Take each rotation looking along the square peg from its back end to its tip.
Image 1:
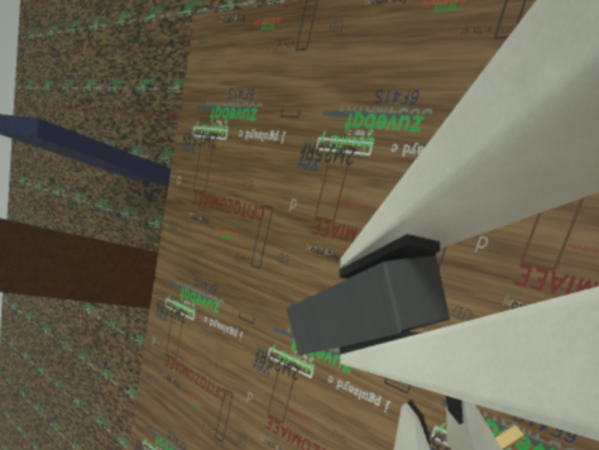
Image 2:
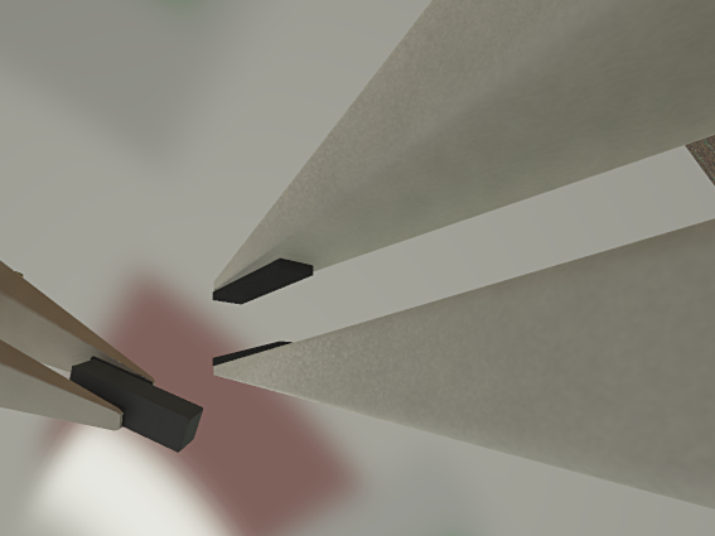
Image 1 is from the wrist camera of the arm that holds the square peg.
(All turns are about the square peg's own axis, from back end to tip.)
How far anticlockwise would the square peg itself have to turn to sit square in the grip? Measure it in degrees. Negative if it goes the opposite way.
-16.5
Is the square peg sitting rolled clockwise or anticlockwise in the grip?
anticlockwise
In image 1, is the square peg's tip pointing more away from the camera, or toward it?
away
